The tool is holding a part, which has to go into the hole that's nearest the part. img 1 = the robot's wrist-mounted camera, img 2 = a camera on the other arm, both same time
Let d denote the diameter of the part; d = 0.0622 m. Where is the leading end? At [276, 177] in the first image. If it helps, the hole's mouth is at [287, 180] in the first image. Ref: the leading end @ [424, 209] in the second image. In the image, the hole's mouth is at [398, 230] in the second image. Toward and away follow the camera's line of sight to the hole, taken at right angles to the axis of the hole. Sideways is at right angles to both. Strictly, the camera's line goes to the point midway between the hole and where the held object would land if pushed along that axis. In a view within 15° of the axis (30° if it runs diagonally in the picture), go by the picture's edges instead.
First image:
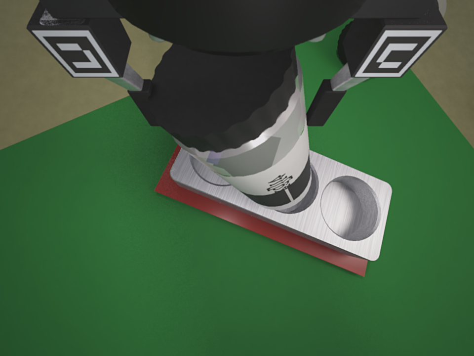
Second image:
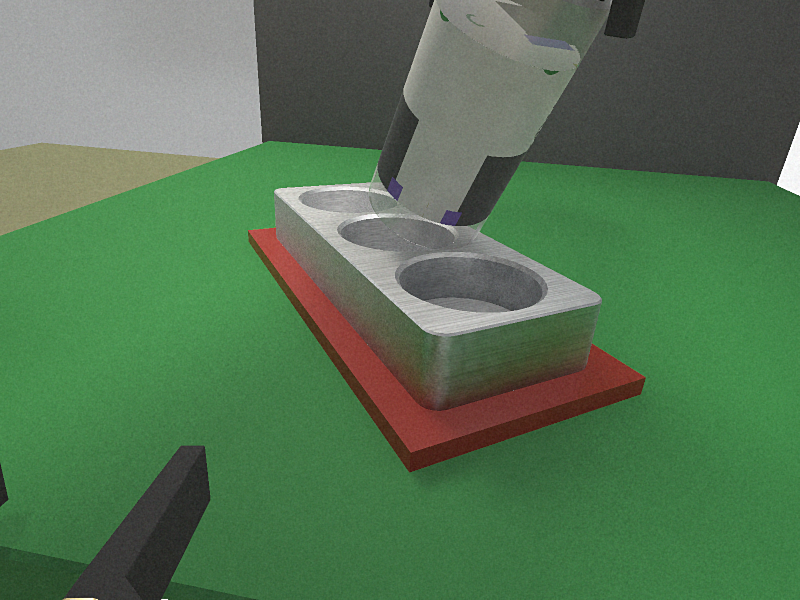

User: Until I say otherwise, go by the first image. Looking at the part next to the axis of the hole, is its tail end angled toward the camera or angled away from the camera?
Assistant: toward
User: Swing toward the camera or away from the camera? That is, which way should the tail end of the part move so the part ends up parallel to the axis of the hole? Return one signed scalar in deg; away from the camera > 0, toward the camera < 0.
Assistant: 21
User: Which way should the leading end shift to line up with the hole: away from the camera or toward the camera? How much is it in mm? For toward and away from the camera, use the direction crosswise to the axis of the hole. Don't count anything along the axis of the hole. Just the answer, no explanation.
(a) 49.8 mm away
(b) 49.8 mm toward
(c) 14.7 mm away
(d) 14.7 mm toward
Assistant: c
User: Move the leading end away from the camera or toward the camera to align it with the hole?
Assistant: away
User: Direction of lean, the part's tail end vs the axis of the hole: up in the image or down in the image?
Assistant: up
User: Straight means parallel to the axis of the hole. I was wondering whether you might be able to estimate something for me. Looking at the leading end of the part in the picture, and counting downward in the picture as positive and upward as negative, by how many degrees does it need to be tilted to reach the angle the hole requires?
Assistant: -20°
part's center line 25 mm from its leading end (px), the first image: [271, 168]
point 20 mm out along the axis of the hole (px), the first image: [295, 176]
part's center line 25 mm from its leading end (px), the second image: [441, 171]
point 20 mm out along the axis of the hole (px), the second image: [399, 195]
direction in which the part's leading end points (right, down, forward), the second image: [-0.31, 0.62, 0.72]
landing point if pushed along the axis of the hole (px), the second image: [422, 237]
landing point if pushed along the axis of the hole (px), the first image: [271, 181]
